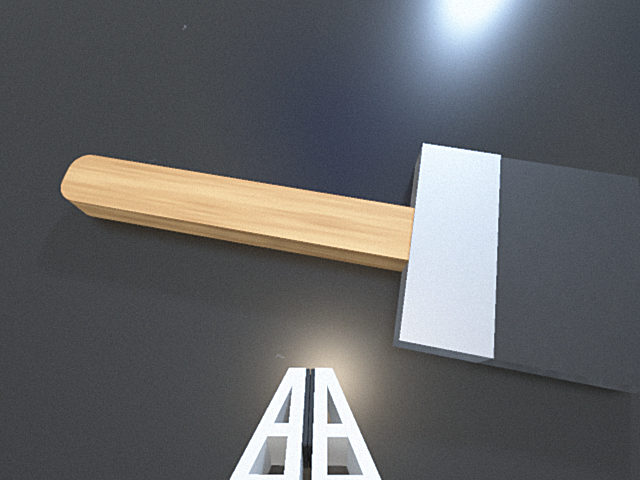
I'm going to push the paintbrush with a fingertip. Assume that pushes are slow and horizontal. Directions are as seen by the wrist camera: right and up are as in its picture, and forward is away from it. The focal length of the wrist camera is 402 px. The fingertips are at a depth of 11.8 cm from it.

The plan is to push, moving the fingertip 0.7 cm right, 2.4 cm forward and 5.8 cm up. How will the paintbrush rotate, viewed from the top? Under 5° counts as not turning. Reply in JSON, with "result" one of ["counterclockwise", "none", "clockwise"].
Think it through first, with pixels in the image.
The push goes from (311, 380) to (333, 191).
In the image, it goes mostly up.
The center of mass is at (417, 241).
The push's line passes left of the center of mass.
Pushing up, left of the center of mass, turns it clockwise.
Answer: {"result": "clockwise"}
